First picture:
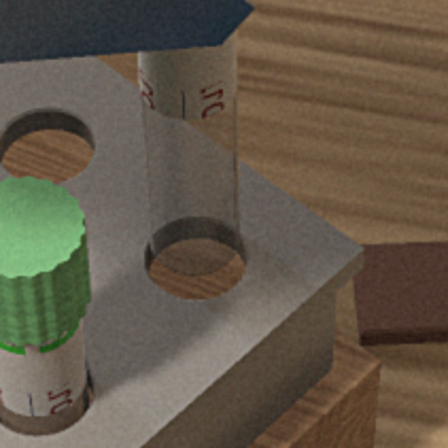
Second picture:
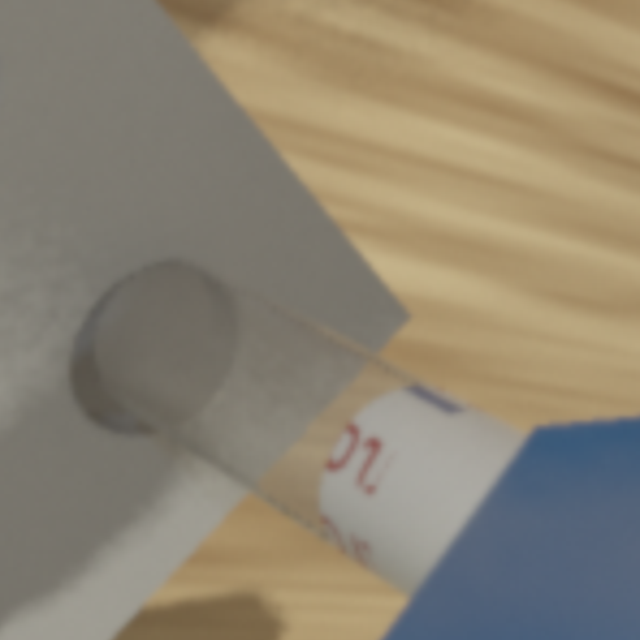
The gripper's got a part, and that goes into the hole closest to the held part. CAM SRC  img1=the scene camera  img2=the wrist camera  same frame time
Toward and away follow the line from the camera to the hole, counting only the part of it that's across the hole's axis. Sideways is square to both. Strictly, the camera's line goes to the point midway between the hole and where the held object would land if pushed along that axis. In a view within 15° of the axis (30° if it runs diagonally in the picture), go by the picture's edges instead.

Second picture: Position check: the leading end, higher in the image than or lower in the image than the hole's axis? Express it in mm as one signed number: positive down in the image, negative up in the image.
-1.4

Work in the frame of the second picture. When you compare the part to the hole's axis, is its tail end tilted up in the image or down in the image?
up

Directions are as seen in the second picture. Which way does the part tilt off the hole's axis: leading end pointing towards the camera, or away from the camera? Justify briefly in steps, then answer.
If it were straight, the part would be seen about 37° from end-on
It's seen about 35° from end-on
Its tail end leans 37 - 35 = 2° towards the camera, so its leading end points away from the camera
So: away

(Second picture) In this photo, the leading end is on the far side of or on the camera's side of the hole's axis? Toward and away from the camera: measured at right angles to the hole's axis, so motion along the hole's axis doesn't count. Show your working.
The second picture: leading end at (163, 334), hole at (160, 354)
The first picture: leading end at (195, 245), hole at (197, 257)
Let g be the gap along the axis, d the offset away from the second picture's camera, and s the offset downward in the second picture
s ≈ -1.4 mm
In the second picture it looks -0.7 mm out along the axis: 0.61 g + 0.79 d + 0.01 s = -0.7
In the first picture it looks 1.9 mm out along the axis: 0.61 g - 0.48 d - 0.63 s = 1.9
Solving: g = 0.6 mm, d = -1.3 mm
So: camera's side
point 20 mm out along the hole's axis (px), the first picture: (194, 169)
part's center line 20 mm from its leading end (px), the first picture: (191, 149)
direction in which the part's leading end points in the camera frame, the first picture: [0.00, 0.69, 0.72]
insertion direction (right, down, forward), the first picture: [-0.01, 0.64, 0.77]
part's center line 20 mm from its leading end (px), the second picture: (302, 417)
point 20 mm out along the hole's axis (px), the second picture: (298, 455)
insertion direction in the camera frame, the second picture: [-0.67, -0.39, 0.63]
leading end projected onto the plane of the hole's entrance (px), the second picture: (160, 332)
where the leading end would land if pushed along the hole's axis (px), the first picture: (195, 247)
